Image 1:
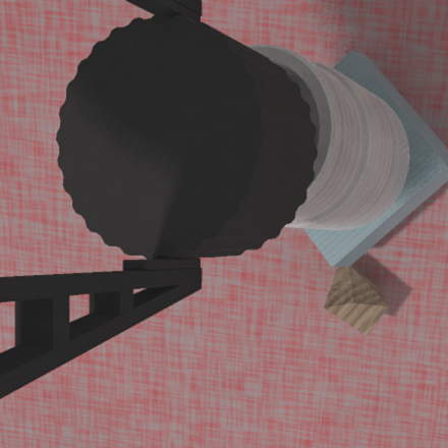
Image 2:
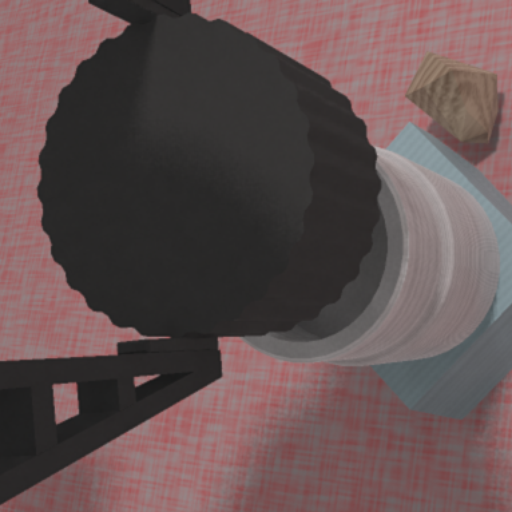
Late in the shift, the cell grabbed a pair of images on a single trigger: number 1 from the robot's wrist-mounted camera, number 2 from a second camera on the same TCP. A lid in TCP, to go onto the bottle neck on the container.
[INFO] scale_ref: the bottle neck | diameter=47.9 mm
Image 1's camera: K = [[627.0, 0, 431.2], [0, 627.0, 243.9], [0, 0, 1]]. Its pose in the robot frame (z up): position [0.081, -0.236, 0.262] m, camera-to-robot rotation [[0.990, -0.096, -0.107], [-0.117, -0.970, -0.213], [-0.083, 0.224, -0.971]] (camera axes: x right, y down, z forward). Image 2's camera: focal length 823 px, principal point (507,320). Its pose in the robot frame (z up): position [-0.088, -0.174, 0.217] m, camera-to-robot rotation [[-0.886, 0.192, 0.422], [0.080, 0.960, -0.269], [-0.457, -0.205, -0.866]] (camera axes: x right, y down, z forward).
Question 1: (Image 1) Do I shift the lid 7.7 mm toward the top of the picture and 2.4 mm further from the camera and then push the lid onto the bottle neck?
Yes. It's already straight, so go ahead.
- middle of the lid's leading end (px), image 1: (222,152)
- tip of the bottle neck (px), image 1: (253,130)
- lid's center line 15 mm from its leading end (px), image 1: (183,143)
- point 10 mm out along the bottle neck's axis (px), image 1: (232,124)
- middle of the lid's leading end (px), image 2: (254,197)
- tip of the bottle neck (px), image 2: (299,247)
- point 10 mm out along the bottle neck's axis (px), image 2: (273,242)
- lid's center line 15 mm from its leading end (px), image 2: (204,185)
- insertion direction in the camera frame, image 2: [0.27, 0.00, 0.96]
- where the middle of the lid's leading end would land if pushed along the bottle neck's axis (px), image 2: (295,208)
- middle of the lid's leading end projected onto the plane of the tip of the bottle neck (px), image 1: (254,160)
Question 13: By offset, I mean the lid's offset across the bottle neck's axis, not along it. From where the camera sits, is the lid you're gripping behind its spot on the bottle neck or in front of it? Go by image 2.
Behind
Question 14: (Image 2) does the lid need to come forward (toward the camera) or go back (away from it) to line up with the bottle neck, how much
forward, 2.7 mm
